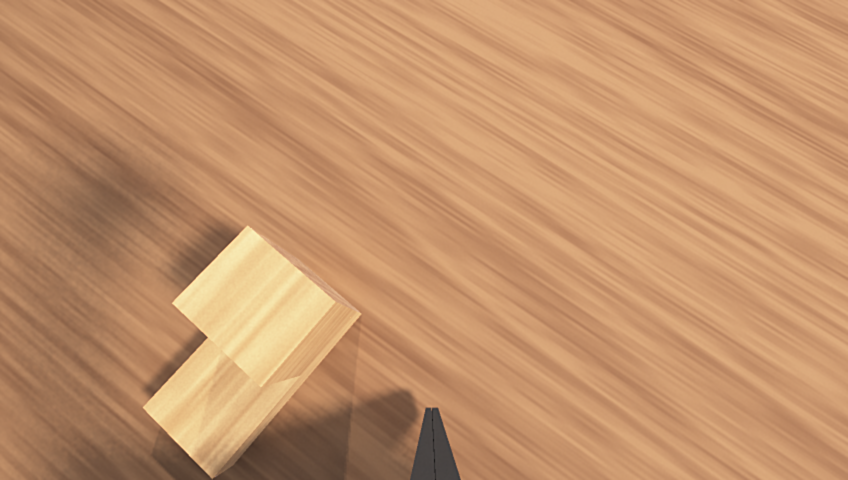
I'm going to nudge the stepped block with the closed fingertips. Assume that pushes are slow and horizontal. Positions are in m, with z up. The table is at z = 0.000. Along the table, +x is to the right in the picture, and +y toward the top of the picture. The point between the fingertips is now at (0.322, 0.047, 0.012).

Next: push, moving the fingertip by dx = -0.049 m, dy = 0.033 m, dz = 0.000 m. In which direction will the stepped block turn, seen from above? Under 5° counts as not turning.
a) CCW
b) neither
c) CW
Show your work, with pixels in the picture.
The push goes from (431, 416) to (306, 326).
In the picture, it goes mostly left.
The center of mass is at (268, 334). Projected to the push's height, it's at (276, 334).
The push's line passes above the center of mass.
Pushing left, above the center of mass, turns it counterclockwise.
Answer: a
